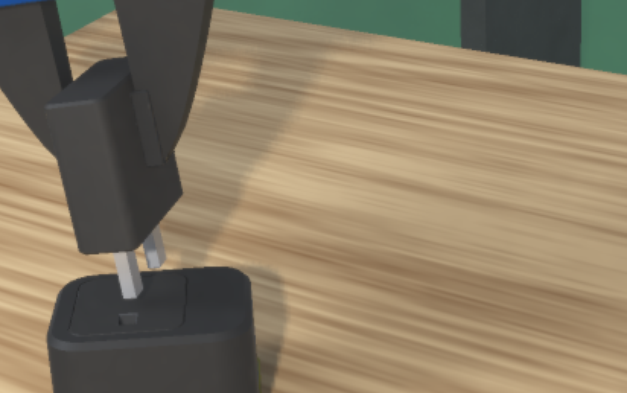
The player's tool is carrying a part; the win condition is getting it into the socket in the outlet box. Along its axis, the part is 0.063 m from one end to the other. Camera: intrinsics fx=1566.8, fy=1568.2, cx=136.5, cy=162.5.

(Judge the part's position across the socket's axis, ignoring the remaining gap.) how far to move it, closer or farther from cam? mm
closer, 9.3 mm

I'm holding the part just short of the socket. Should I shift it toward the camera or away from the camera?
I should shift it toward the camera.

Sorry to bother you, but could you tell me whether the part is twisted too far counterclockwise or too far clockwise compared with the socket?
Clockwise

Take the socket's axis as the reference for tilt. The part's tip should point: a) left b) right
a

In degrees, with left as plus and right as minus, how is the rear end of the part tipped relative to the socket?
+6.4°

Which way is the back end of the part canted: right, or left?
It's canted left.

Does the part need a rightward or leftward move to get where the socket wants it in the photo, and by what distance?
Leftward, 5.6 mm
